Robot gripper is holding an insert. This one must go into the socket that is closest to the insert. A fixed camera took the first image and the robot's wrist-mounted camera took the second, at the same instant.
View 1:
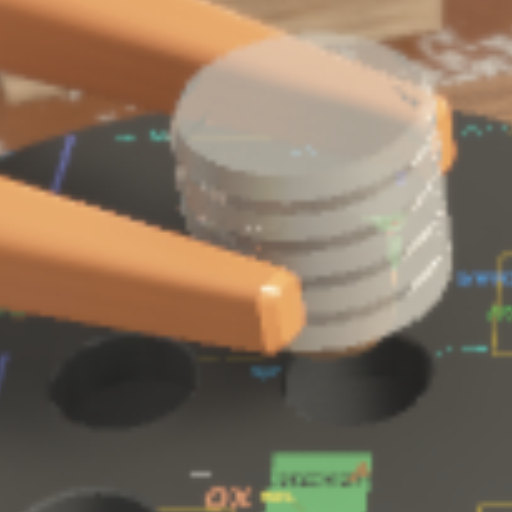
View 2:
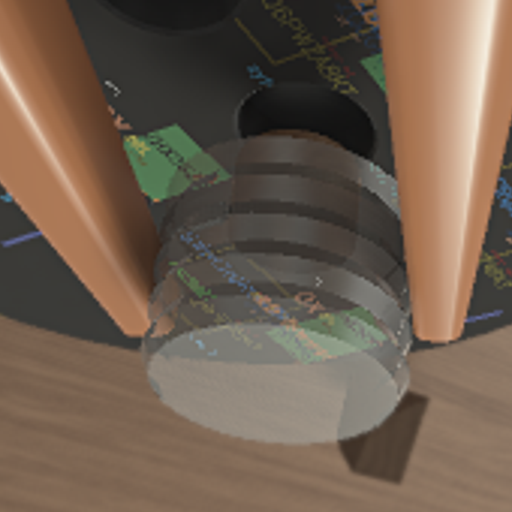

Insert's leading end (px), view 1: (332,318)
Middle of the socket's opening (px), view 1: (356,374)
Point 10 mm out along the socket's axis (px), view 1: (349,321)
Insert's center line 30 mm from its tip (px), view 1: (307,145)
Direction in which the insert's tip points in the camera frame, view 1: [0.05, 0.74, 0.67]
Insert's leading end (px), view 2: (299,169)
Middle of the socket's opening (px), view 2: (306,134)
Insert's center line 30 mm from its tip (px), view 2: (279,344)
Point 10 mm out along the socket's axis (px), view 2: (300,186)
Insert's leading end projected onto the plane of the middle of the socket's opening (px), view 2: (304,120)
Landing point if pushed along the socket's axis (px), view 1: (339,368)

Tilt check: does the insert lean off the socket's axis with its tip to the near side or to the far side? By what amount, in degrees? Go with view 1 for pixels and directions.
0°

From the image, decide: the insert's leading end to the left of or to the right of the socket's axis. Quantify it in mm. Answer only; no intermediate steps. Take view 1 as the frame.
Left, 2.3 mm

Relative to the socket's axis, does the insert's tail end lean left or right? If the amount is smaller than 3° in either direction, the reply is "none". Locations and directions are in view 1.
none

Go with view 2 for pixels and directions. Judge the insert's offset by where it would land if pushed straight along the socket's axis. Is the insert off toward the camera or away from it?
toward
